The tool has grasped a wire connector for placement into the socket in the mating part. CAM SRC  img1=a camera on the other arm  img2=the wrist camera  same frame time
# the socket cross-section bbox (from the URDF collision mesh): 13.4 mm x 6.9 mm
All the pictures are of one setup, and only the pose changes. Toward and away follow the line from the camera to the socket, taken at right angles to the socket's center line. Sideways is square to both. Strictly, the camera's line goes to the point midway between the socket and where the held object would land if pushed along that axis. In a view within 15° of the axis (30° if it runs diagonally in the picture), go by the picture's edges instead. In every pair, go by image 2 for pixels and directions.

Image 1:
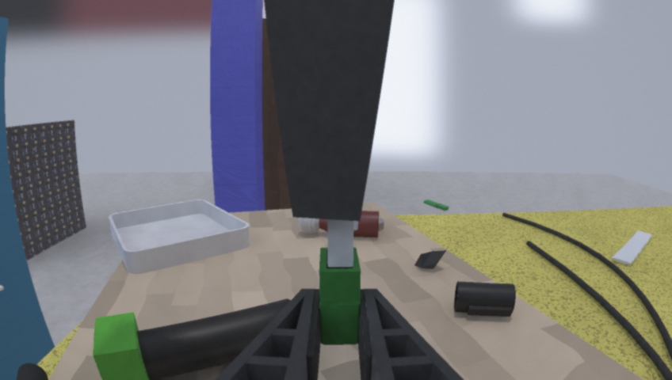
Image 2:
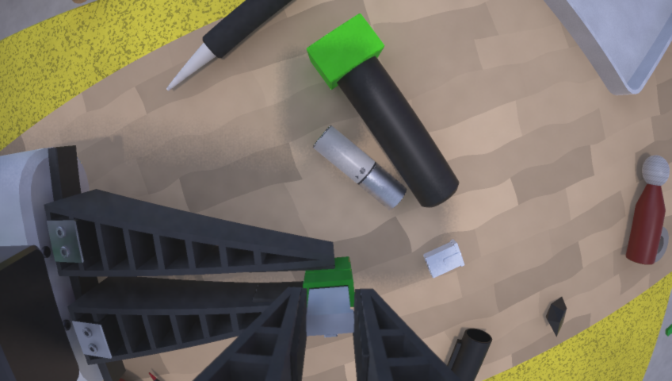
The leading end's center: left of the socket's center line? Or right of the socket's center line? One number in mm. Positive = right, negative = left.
0.0
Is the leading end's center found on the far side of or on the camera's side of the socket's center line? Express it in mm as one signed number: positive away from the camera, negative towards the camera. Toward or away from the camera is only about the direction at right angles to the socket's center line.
0.2
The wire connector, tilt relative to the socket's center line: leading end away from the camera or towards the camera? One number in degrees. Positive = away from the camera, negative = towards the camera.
0
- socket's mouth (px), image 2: [329, 295]

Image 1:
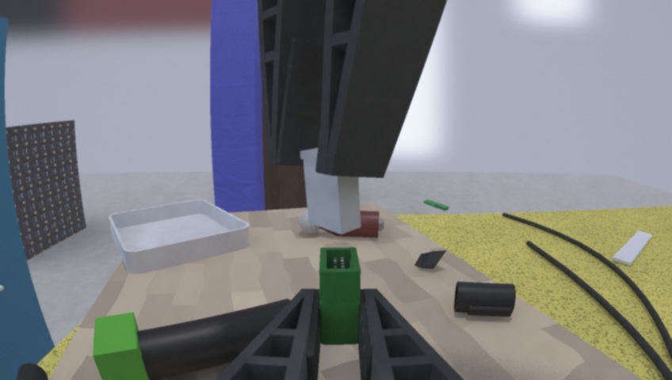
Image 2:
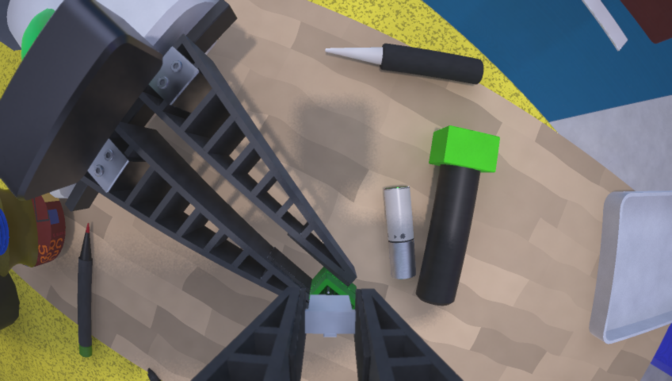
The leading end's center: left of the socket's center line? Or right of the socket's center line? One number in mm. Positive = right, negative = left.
-2.0
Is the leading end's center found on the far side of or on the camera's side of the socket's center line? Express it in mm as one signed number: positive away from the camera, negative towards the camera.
-3.6
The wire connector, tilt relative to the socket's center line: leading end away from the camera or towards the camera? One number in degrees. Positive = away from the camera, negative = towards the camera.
4
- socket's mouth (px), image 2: [334, 302]

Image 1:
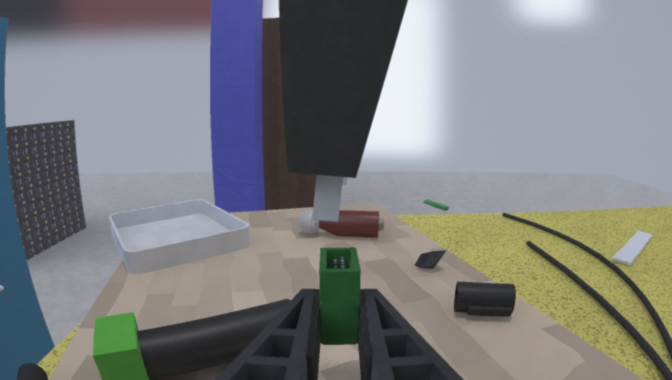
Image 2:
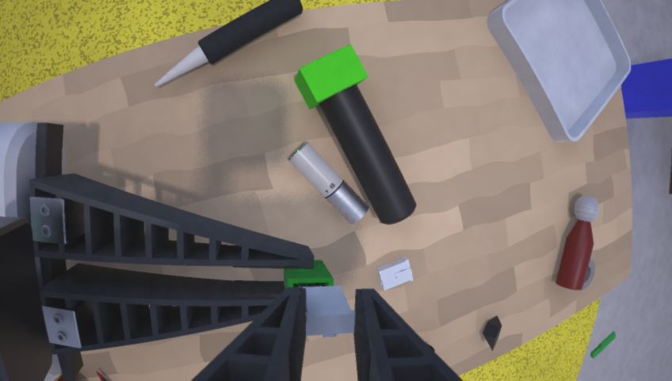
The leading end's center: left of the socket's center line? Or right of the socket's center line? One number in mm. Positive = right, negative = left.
2.9
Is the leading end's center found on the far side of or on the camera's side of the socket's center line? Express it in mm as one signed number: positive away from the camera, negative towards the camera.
-2.8
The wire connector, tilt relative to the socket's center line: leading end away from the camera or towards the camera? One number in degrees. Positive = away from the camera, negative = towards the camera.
-5
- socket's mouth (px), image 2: [310, 291]

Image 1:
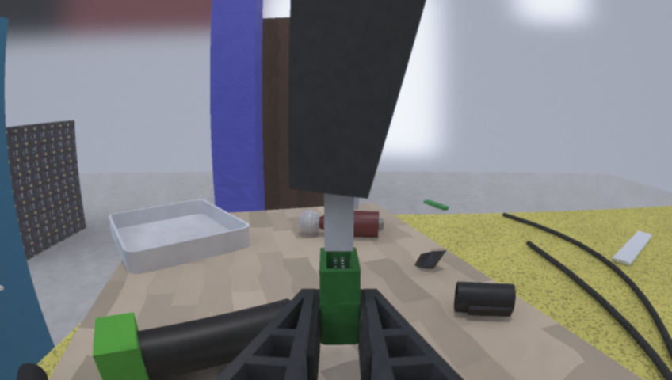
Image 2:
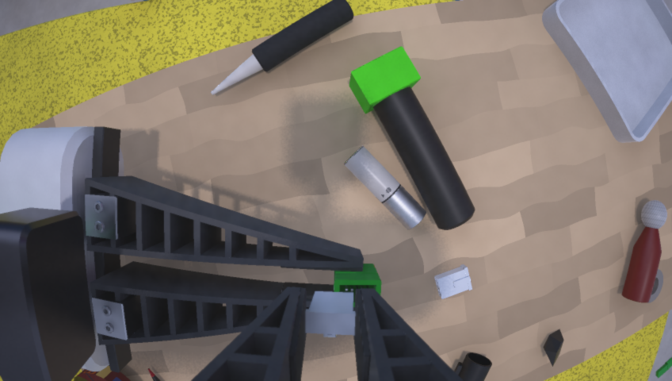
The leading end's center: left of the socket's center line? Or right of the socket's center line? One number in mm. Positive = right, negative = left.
-8.5
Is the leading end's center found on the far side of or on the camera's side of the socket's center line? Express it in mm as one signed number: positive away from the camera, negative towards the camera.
-1.6
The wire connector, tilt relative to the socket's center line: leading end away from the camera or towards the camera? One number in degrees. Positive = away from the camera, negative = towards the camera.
0
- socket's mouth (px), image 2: [357, 293]

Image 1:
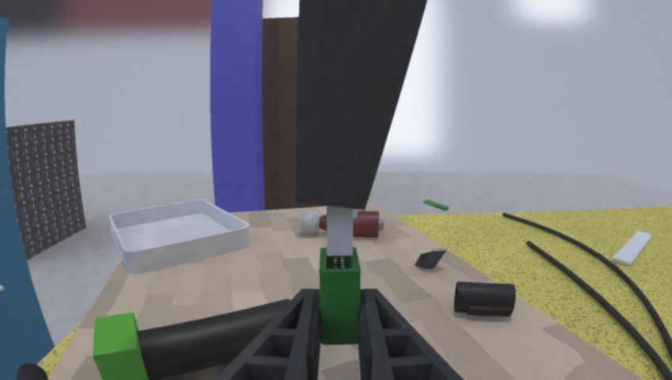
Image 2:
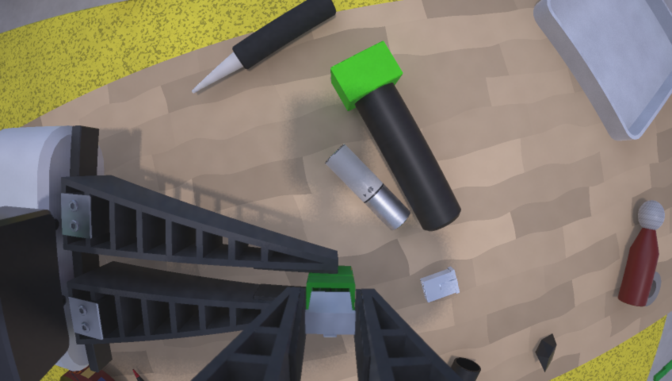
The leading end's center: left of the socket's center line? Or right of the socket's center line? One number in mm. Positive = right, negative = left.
0.0
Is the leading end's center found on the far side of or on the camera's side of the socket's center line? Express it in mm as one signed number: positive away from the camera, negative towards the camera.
0.0
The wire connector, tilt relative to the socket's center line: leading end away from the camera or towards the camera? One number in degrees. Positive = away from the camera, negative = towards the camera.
0
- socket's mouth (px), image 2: [330, 297]

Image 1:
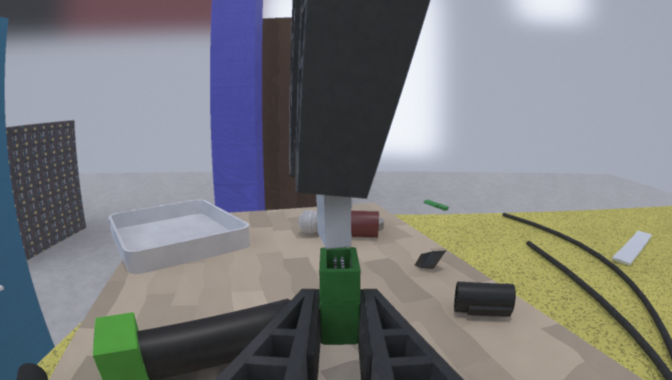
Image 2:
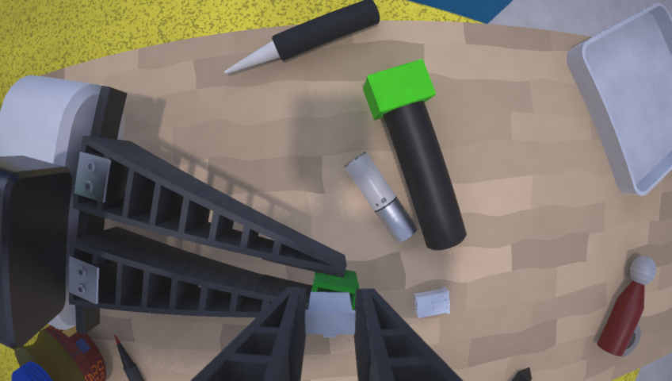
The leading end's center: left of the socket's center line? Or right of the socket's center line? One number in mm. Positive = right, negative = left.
-1.6
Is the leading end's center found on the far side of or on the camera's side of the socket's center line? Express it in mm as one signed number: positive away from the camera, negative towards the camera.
-1.8
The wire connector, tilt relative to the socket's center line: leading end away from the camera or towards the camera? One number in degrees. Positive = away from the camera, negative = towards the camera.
1
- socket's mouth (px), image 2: [334, 299]
